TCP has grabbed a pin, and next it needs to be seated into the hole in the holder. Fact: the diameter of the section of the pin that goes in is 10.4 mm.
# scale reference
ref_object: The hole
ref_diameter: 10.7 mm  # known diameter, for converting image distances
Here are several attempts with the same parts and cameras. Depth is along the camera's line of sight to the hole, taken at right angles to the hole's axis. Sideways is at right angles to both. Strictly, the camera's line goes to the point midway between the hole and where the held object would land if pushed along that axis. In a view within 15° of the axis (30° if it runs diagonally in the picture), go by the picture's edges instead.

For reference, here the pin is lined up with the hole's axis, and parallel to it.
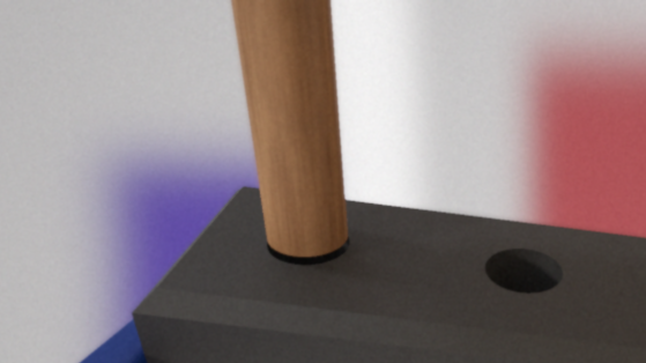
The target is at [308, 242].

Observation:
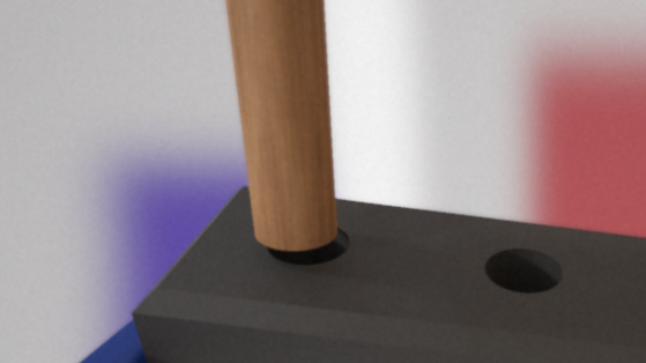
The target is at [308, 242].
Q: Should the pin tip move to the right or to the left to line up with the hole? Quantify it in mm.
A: Right, 1.4 mm
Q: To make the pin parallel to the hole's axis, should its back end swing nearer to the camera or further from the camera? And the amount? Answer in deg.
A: Nearer, 4°
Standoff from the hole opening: 2.3 mm

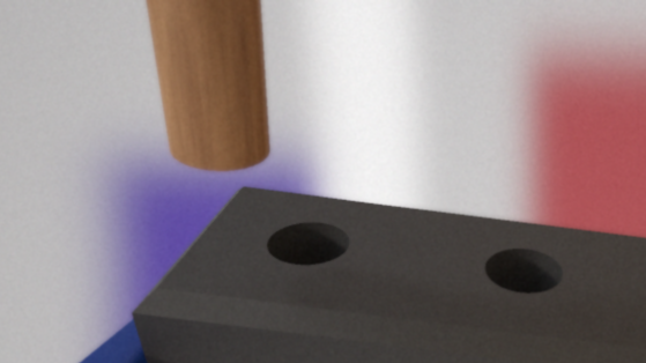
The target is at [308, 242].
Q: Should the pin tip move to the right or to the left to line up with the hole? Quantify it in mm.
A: Right, 8.5 mm
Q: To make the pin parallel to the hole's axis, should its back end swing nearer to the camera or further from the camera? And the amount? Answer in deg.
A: Further, 2°
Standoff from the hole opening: 16.4 mm

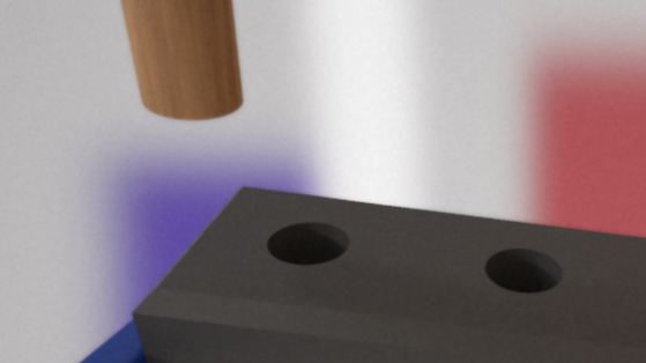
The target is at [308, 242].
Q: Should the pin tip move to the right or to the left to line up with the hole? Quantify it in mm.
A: Right, 10.5 mm
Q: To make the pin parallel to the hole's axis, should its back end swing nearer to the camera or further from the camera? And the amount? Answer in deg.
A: Further, 3°
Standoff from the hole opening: 20.7 mm

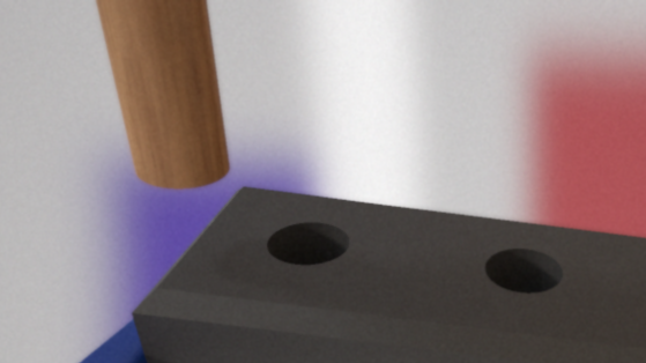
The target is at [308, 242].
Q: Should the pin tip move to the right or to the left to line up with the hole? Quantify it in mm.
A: Right, 13.2 mm
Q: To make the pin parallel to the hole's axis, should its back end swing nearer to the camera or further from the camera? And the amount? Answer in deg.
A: Further, 1°
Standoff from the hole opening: 11.3 mm

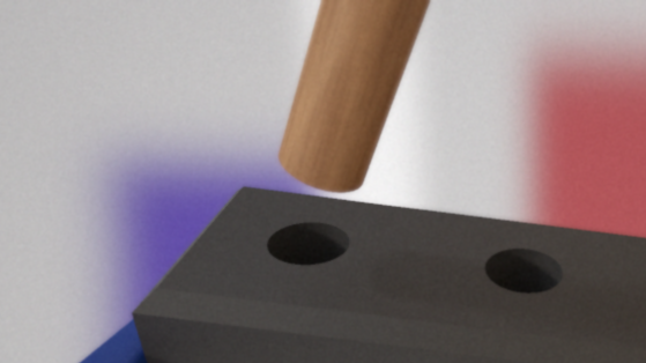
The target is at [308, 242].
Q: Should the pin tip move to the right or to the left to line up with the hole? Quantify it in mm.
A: Left, 2.6 mm
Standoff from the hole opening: 13.0 mm

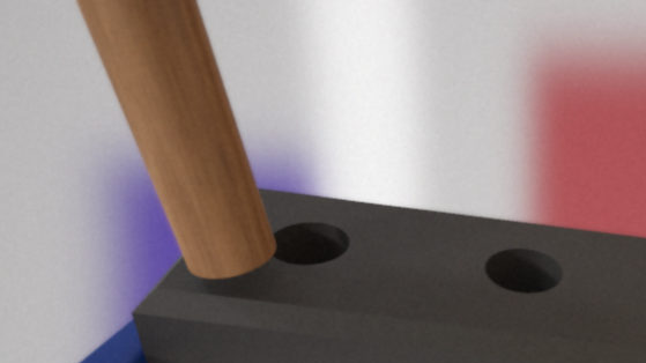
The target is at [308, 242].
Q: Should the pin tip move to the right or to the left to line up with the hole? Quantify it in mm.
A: Right, 9.3 mm
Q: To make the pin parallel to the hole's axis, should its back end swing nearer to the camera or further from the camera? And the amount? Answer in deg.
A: Nearer, 4°
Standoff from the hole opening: 3.0 mm
